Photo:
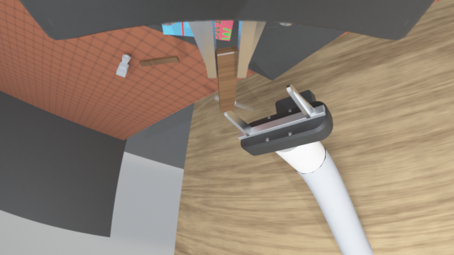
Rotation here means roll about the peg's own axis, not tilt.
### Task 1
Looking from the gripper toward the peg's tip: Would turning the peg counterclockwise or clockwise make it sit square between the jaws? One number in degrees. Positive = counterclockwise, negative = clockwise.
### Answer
-12
